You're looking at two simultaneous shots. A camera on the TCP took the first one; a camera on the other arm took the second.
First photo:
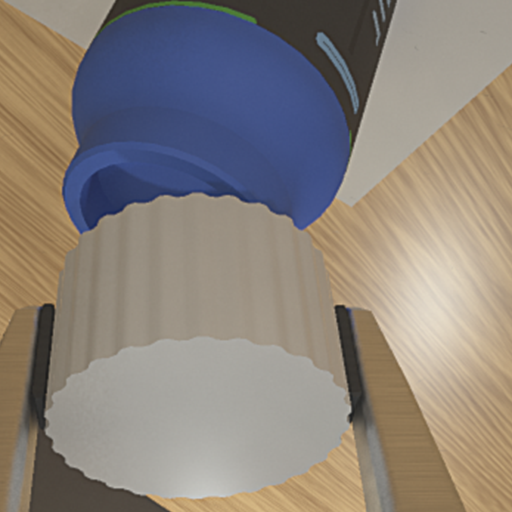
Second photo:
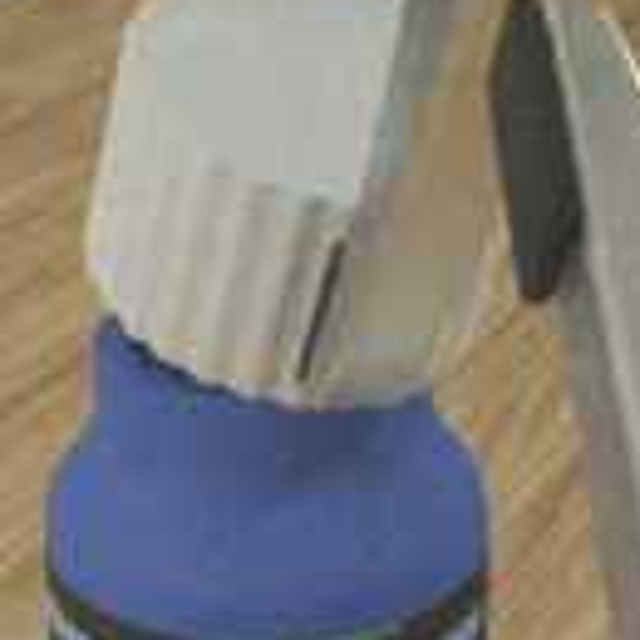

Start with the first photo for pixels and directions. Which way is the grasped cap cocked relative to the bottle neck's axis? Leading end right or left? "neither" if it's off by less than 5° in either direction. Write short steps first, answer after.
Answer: Leading end at (194, 294)
20 mm back along its center line: (197, 388)
If it were straight, that would be at (157, 390)
The difference has a component of 35.5 px right
At about 6.12 px/mm, that's 35.5 / 6.12 = 5.8 mm
Its tail end leans asin(5.8 / 20) = 17° that way, so its leading end points left
So: Left
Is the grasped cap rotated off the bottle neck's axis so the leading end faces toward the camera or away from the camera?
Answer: Away
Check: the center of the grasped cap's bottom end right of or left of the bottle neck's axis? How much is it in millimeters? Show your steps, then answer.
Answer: Leading end at (194, 294), bottle neck at (168, 231)
Gap along the axis ≈ 11.6 mm
Pushed straight on, it lands at (214, 243)
Its miss has a component of 47.2 px right
Scale that way ≈ 5.45 px/mm
Offset = 47.2 / 5.45 = 8.7 mm
So: 8.7 mm right
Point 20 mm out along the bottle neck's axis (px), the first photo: (130, 319)
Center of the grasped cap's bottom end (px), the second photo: (282, 269)
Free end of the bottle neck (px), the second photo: (262, 330)
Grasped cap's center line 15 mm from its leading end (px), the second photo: (309, 168)
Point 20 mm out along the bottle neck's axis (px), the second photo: (259, 178)
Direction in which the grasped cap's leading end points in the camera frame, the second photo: [-0.19, 0.82, 0.55]
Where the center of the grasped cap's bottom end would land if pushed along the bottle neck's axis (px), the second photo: (283, 359)
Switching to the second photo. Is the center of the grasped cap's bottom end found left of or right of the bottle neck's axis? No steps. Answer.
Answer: Right
